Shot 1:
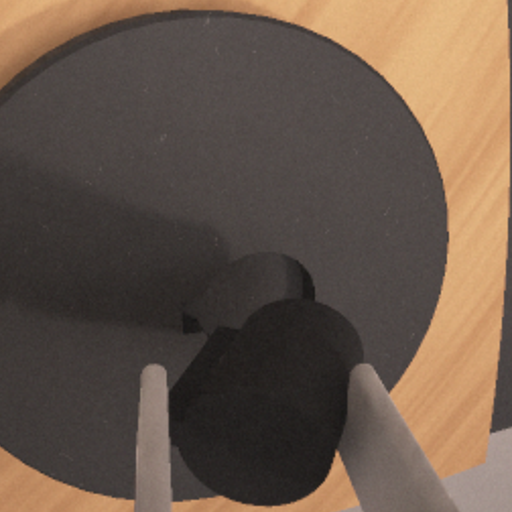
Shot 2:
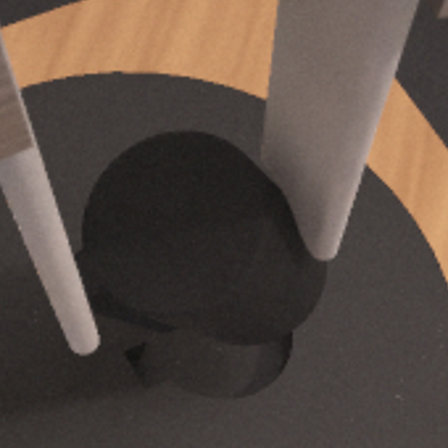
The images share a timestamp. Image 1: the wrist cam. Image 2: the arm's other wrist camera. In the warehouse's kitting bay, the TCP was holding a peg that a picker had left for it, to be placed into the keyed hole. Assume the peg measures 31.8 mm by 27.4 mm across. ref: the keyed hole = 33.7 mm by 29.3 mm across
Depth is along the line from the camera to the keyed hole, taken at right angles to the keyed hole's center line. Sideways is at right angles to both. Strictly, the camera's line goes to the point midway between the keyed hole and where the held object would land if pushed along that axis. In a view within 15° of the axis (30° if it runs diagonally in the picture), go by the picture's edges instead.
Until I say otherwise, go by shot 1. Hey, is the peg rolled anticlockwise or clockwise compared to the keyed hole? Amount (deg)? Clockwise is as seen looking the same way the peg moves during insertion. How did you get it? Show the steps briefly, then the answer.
Across its leading end, its midline runs from (230, 340) to (370, 363)
Matched to the keyed hole, that would run from (230, 346) to (371, 356)
So it's rolled about 6° clockwise
=> Clockwise, 6°
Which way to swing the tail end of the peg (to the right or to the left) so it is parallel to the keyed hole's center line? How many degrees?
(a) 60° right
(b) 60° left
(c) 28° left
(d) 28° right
d
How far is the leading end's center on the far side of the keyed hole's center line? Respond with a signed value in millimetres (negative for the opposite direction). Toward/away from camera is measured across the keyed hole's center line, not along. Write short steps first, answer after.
Shot 1: leading end at (299, 352), keyed hole at (259, 306)
Shot 2: leading end at (249, 269), keyed hole at (219, 330)
Let g be the gap along the axis, d the offset away from shot 1's camera, and s the offset to the right in shot 1
s ≈ 0.3 mm
In shot 1 it looks 13.6 mm out along the axis: 0.51 g + 0.86 d = 13.6
In shot 2 it looks 0.4 mm across the axis (right is positive): 0.99 d + 0.11 s = 0.4
Solving: g = 26.0 mm, d = 0.4 mm
=> 0.4
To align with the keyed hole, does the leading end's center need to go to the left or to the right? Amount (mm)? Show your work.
Leading end at (299, 352), keyed hole at (259, 306)
Gap along the axis ≈ 26.1 mm
Pushed straight in, it lands at (260, 306)
Its miss has a component of 1.0 px to the right
Scale that way ≈ 4.13 px/mm
Offset = 1.0 / 4.13 = 0.2 mm
=> Left, 0.2 mm
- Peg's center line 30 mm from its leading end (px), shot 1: (262, 430)
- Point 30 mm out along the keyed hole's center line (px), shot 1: (304, 360)
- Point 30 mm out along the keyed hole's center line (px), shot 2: (251, 258)
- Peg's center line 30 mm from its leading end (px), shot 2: (188, 232)
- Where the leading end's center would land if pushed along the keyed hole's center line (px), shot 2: (222, 330)
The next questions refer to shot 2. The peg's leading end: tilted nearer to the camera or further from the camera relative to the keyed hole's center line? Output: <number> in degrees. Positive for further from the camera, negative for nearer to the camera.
27
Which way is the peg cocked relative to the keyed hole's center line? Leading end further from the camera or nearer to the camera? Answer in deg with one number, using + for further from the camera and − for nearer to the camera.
27
